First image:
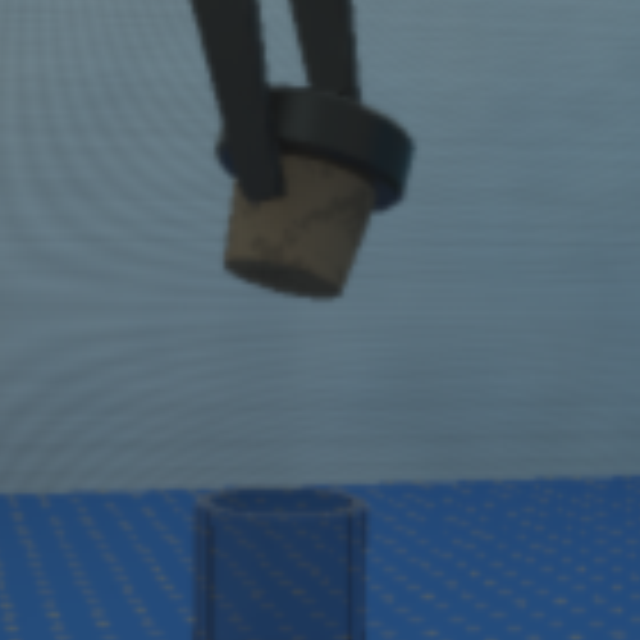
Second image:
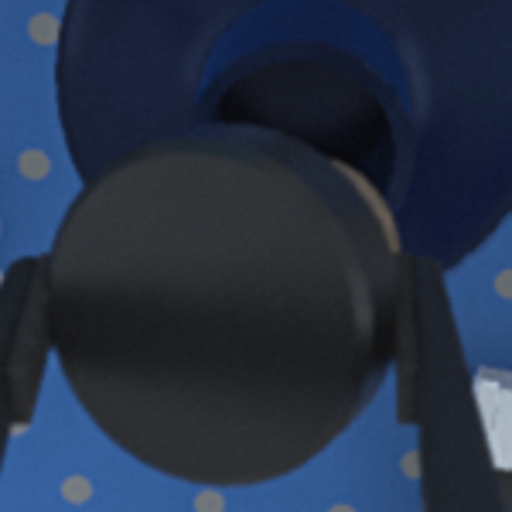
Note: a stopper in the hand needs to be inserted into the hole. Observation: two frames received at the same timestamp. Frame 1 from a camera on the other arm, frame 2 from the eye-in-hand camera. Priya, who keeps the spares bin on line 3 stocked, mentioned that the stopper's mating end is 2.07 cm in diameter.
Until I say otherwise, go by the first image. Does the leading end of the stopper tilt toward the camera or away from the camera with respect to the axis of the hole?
Toward
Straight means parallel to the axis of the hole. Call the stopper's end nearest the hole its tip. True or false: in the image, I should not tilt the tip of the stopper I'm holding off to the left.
True
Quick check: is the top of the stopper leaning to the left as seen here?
No.
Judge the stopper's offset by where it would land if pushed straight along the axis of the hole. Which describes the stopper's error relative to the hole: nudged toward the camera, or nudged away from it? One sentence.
It's nudged toward the camera.
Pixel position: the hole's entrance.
(281, 500)
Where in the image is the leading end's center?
(282, 279)
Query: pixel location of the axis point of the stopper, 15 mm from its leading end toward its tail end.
(306, 183)
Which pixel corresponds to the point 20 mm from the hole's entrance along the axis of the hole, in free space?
(283, 365)
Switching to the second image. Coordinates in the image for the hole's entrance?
(299, 153)
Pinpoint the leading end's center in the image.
(308, 248)
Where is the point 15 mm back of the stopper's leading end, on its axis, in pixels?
(245, 288)
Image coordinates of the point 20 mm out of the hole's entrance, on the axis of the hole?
(292, 211)
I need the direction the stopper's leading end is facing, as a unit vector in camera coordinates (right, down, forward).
[0.34, -0.15, 0.93]
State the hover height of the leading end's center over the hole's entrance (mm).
33 mm
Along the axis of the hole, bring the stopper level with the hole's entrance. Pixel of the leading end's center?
(316, 149)
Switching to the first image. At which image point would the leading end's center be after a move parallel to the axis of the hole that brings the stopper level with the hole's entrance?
(279, 503)
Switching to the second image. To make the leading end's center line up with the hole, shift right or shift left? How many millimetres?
Left, 2 mm
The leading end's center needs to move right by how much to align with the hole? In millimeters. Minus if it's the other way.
-2
